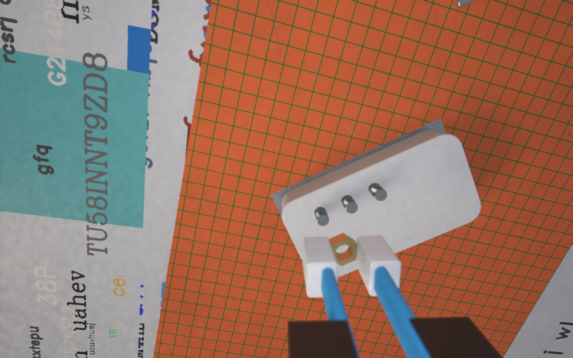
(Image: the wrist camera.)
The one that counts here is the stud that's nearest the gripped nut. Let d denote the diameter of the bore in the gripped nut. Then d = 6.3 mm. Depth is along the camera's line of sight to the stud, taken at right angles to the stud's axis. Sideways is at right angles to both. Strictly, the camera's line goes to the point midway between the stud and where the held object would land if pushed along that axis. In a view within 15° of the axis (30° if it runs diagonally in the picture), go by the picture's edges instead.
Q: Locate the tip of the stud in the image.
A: (323, 220)
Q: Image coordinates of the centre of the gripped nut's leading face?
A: (340, 245)
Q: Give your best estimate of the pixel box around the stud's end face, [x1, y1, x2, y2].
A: [317, 214, 329, 226]
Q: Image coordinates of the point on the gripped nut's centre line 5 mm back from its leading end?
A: (343, 252)
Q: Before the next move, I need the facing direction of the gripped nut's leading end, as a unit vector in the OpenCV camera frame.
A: [-0.08, -0.32, 0.95]
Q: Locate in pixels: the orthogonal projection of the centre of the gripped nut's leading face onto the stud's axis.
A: (334, 253)
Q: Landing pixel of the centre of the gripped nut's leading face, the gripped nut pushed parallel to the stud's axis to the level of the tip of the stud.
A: (327, 213)
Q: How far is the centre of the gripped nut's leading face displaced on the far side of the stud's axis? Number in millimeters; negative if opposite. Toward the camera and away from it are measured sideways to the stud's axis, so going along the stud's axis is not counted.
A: -2.3
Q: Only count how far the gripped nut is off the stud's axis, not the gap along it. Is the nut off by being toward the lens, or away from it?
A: Toward the lens, 2.3 mm.
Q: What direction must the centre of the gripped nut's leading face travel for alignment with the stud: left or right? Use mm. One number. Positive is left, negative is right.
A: 3.1
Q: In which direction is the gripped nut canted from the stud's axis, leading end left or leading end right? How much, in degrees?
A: 2° left
